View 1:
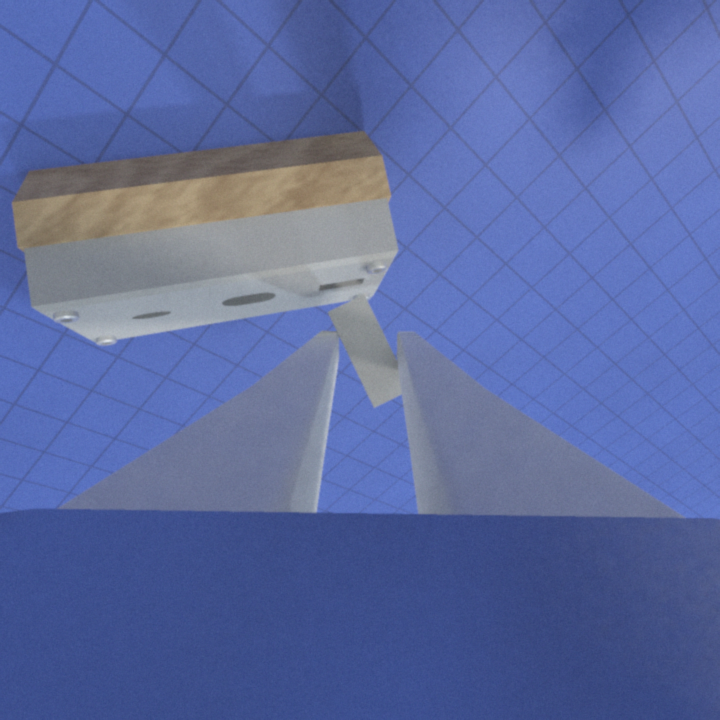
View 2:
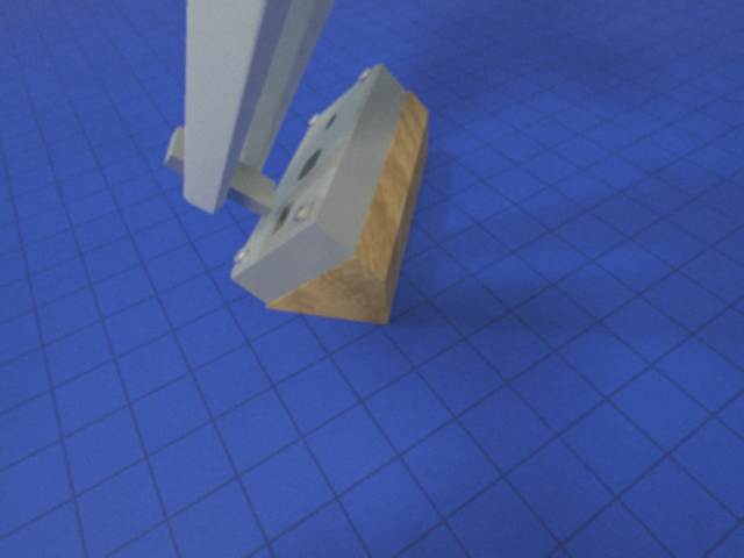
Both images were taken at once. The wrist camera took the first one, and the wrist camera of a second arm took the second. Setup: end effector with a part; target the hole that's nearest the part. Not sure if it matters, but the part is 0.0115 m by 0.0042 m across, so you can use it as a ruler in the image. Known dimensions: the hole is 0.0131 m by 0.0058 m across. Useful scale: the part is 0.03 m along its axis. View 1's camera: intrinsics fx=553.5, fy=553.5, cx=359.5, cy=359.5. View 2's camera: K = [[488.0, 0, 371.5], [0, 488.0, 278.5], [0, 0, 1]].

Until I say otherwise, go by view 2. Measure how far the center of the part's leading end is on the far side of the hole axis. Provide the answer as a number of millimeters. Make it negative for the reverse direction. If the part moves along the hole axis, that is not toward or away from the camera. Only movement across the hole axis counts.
-1.2
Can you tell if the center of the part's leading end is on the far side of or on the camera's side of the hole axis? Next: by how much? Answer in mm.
Camera's side, 1.2 mm
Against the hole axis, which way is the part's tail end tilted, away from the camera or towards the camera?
Towards
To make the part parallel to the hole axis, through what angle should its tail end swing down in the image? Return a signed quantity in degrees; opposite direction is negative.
-10
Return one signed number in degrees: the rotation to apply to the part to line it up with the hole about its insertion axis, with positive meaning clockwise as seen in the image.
8
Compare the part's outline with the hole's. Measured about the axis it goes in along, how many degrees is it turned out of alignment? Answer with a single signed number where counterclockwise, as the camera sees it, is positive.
+8 degrees
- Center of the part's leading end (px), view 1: (346, 304)
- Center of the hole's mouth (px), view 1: (341, 284)
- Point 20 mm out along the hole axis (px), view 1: (355, 351)
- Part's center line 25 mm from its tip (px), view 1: (384, 383)
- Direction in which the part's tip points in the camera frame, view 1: [-0.44, -0.90, 0.08]
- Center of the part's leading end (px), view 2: (270, 199)
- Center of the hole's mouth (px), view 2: (283, 216)
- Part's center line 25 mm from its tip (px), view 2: (189, 155)
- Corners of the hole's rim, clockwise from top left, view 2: (285, 207), (296, 198), (282, 227), (270, 235)
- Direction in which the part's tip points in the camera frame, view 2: [0.72, 0.37, 0.59]
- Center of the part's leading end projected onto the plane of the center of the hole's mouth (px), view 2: (287, 214)
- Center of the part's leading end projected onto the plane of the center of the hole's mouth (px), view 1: (341, 282)
